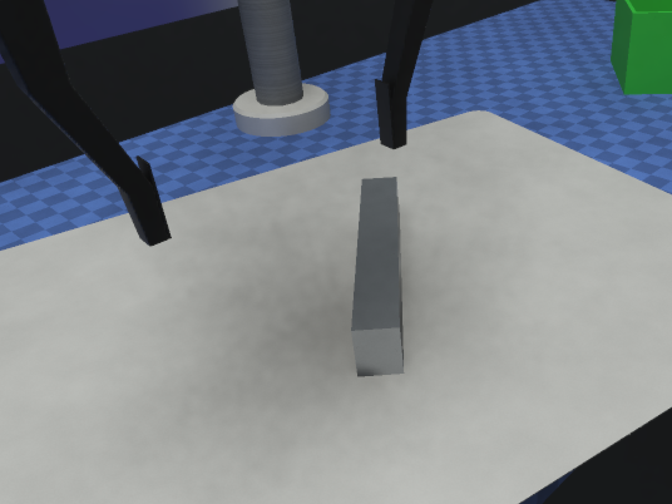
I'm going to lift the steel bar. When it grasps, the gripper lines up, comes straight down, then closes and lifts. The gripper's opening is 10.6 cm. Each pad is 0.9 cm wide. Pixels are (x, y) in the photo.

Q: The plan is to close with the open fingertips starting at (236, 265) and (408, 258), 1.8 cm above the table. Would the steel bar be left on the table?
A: No.
